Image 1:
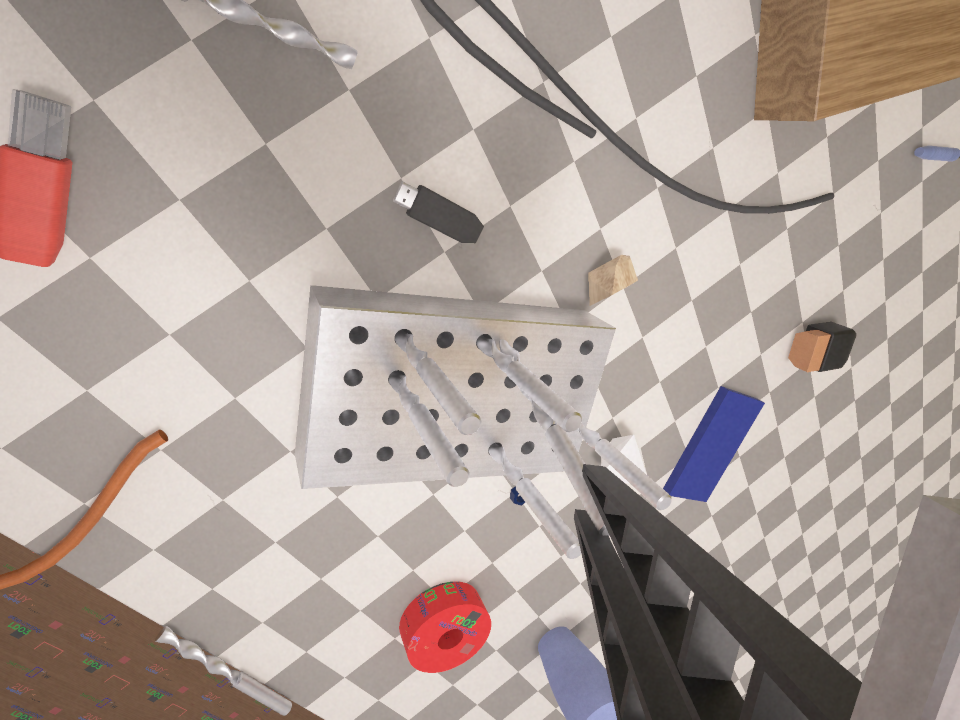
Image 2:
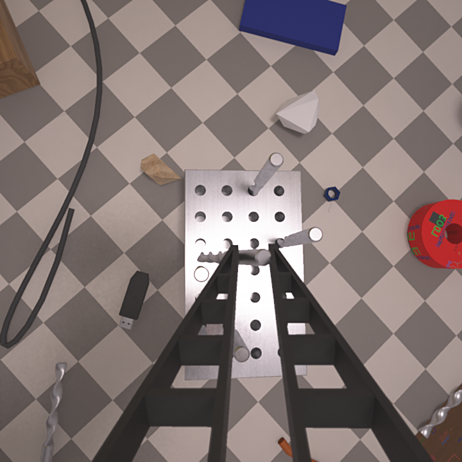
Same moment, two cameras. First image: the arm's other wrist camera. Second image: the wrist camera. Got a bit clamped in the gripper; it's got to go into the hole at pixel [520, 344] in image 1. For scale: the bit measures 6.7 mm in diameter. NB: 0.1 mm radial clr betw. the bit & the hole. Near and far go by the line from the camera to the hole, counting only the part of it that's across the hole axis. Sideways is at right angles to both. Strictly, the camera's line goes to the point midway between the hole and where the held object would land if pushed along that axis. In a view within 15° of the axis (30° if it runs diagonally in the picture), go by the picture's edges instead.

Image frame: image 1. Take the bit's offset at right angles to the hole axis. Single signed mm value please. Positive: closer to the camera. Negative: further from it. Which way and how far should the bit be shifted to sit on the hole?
-7.1
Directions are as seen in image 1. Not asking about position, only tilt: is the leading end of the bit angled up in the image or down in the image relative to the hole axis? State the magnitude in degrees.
13° up
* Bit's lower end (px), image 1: (504,344)
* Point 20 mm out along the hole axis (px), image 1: (544,363)
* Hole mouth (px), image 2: (200,243)
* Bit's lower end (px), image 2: (200,257)
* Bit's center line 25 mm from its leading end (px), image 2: (212,257)
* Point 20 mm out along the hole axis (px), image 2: (200,241)
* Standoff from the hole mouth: 1.6 mm
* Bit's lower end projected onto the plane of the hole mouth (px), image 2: (200,257)
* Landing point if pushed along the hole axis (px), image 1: (502,343)
